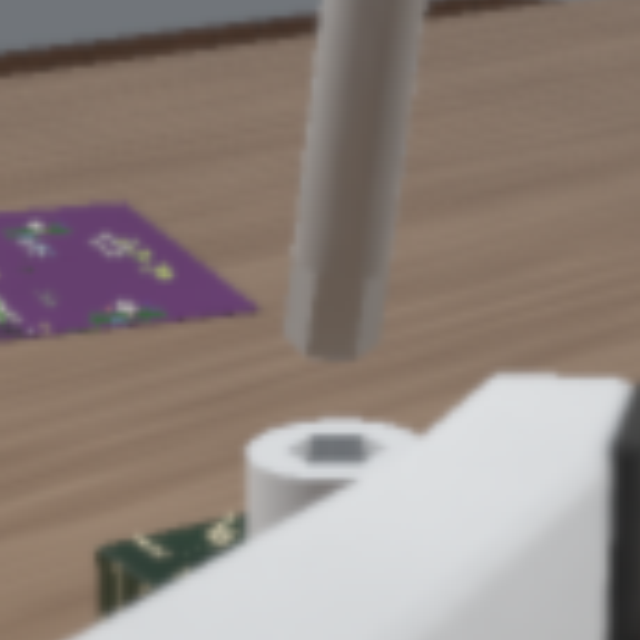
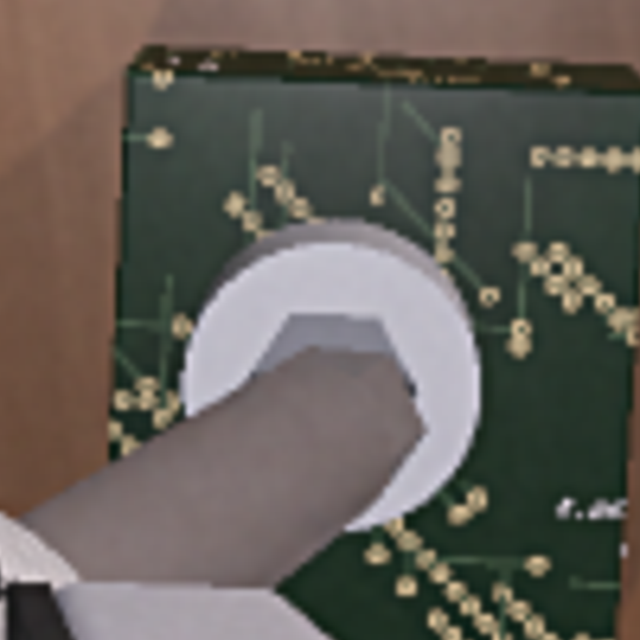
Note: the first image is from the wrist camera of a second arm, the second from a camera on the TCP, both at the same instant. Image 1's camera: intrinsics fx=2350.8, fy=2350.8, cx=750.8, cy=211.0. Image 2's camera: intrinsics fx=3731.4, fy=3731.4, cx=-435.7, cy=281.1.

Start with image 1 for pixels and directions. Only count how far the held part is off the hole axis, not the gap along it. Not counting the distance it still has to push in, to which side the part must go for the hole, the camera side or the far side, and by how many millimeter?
To the camera side, 0.9 mm.
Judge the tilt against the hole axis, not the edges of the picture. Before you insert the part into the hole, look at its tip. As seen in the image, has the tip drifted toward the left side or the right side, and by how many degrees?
The left side, 6.6 degrees
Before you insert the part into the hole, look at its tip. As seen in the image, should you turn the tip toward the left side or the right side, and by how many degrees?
The right side, 6.6 degrees
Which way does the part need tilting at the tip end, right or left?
Right
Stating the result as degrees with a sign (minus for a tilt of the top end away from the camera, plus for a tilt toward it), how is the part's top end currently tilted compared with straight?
+10.9°
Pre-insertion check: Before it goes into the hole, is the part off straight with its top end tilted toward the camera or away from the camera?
Its top end is tilted 10.9° toward the camera.
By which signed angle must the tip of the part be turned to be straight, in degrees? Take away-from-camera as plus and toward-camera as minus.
-10.9°
